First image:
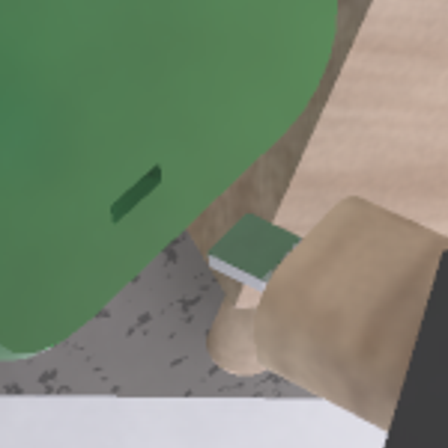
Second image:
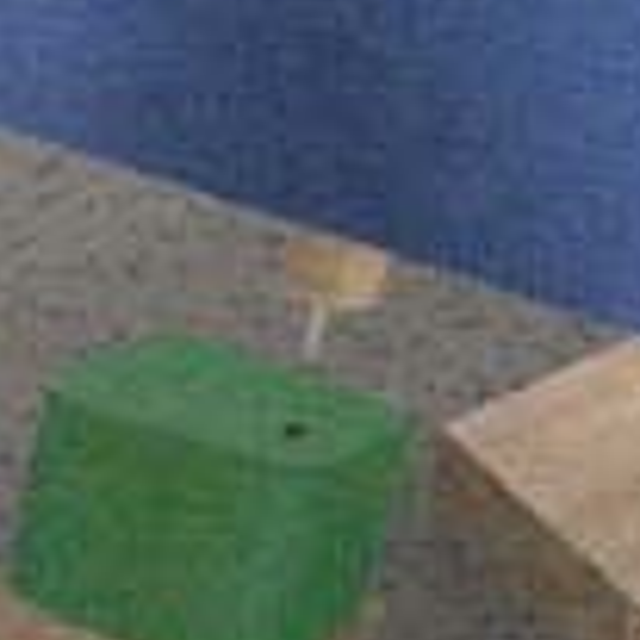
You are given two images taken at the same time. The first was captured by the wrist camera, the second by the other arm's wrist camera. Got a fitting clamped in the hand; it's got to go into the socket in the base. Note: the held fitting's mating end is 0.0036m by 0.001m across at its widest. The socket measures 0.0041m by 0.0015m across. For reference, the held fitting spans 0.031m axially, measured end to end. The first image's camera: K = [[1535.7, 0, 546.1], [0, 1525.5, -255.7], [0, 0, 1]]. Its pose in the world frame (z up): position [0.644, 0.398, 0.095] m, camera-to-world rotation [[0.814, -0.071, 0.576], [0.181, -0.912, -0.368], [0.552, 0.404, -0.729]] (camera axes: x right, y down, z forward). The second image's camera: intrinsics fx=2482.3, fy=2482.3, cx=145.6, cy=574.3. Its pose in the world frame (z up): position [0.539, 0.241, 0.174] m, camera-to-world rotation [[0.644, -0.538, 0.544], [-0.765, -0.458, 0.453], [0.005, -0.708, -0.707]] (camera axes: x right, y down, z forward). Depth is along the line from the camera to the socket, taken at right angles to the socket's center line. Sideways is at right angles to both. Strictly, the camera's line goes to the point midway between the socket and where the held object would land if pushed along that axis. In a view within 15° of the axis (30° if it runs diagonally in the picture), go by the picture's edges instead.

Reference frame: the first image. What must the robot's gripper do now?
It's lined up and straight, so slide it straight in.
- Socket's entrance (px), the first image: x=136, y=193
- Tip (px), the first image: x=228, y=238
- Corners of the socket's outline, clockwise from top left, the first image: x=109, y=206, x=159, y=161, x=162, y=181, x=113, y=225
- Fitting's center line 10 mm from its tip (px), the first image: x=374, y=310
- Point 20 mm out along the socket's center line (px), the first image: x=424, y=334
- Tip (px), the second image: x=312, y=359
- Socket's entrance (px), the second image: x=293, y=431
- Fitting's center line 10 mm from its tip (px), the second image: x=340, y=250
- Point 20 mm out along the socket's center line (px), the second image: x=350, y=214
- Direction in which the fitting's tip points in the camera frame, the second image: [-0.22, 0.91, 0.35]
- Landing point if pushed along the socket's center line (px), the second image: x=293, y=431
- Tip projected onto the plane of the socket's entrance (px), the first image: x=136, y=193
